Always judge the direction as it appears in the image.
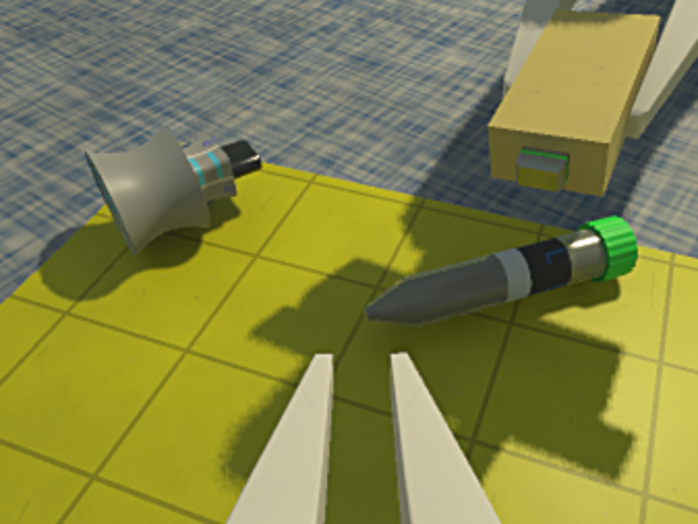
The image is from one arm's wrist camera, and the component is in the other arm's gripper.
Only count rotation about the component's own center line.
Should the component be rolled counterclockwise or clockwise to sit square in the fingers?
Clockwise
